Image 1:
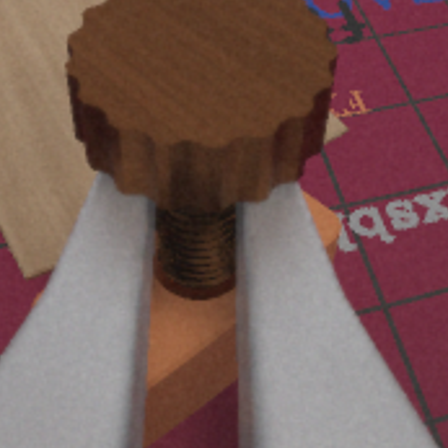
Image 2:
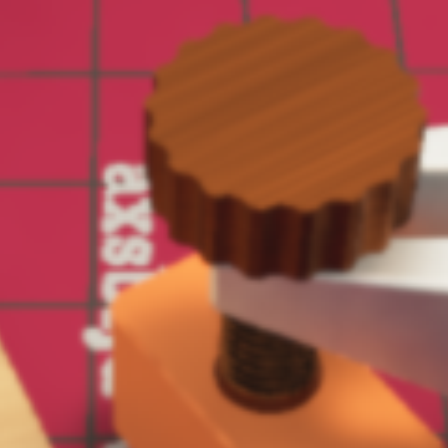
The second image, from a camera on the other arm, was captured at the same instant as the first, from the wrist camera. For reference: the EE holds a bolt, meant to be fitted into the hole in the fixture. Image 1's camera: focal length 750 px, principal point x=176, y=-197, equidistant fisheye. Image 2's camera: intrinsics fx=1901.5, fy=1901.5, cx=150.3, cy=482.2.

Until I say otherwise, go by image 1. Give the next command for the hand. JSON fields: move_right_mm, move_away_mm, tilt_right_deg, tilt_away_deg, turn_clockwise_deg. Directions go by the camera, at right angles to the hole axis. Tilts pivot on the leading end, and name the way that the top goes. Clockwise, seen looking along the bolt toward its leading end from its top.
{"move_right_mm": 0.0, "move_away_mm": -0.2, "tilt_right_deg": 0, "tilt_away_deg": 0, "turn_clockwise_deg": 0}
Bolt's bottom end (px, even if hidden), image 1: x=199, y=256
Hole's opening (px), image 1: x=199, y=262
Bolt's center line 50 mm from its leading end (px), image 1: x=201, y=67
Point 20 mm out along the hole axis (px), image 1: x=200, y=201
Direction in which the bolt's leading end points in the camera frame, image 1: [0.01, 0.93, 0.38]
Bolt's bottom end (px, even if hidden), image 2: x=267, y=364
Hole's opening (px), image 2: x=268, y=371
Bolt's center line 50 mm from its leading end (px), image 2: x=284, y=130
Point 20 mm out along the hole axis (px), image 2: x=274, y=286
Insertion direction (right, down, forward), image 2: [0.00, 0.59, 0.80]
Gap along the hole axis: 1.7 mm
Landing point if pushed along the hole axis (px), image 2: x=266, y=371
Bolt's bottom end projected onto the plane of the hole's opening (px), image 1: x=199, y=261

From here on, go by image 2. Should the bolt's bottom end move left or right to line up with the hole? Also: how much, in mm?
Right, 0.2 mm
